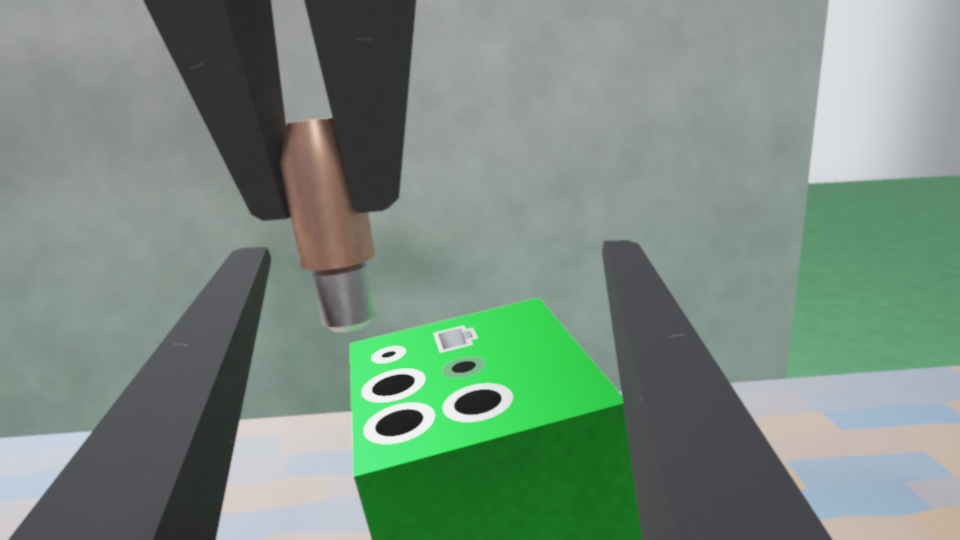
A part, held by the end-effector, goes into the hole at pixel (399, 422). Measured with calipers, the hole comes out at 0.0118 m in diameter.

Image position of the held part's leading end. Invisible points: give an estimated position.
(350, 325)
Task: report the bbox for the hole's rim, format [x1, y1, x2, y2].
[374, 408, 424, 437]
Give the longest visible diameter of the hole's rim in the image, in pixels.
51 px
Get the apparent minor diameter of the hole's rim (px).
25 px
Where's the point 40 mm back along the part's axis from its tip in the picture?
(314, 128)
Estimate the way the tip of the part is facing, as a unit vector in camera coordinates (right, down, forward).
[0.12, 0.96, 0.25]
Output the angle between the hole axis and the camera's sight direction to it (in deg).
60 degrees
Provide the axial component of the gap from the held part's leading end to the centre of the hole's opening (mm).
30.0 mm
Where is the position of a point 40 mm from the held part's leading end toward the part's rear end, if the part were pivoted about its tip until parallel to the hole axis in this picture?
(298, 132)
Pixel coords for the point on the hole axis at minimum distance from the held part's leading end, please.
(369, 305)
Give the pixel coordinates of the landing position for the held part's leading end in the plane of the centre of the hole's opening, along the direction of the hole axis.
(383, 448)
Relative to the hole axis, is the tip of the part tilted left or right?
left
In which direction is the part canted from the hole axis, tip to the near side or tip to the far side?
near side
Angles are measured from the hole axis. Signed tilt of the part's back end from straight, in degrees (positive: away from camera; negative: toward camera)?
+3°
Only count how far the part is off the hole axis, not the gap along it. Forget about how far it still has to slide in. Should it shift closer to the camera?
No
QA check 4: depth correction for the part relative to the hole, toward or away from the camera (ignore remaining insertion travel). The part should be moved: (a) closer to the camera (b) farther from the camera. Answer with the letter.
b
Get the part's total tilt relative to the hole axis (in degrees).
5 degrees
